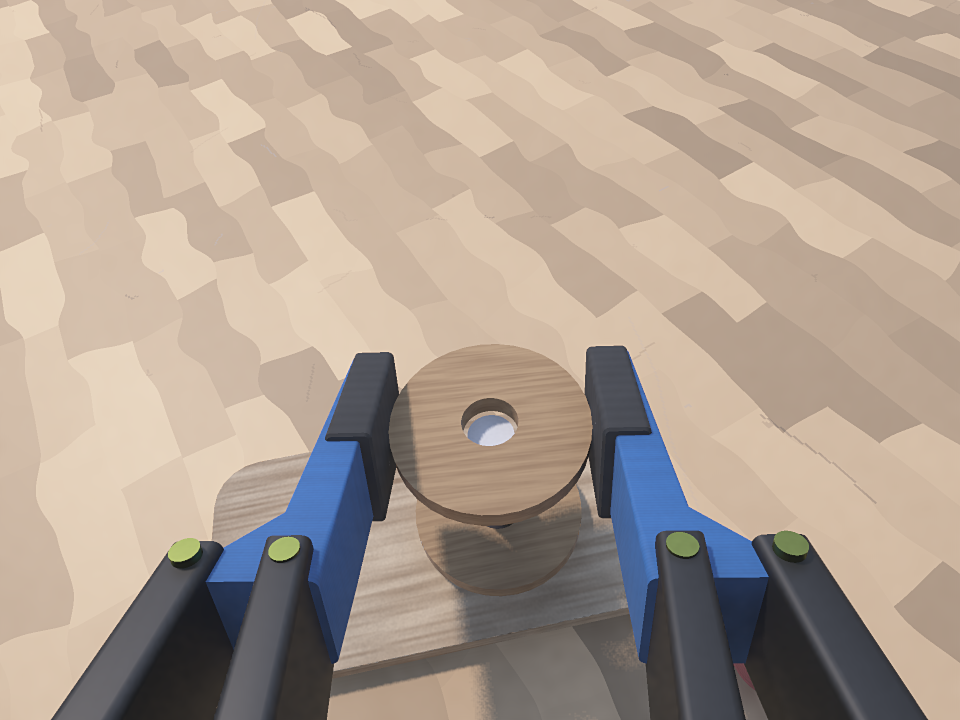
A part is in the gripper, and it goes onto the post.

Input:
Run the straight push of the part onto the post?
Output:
Yes. It's lined up and straight, so guide it straight on.
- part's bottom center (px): (490, 434)
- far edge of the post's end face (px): (488, 415)
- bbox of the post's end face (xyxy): [467, 415, 514, 454]
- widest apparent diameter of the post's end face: 47 px
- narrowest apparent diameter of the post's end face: 40 px
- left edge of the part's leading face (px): (392, 443)
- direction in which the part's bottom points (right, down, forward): [0.06, 0.63, 0.77]
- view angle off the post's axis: 32°
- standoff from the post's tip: 0 mm
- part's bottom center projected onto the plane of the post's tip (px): (490, 434)
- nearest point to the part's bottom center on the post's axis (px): (490, 433)
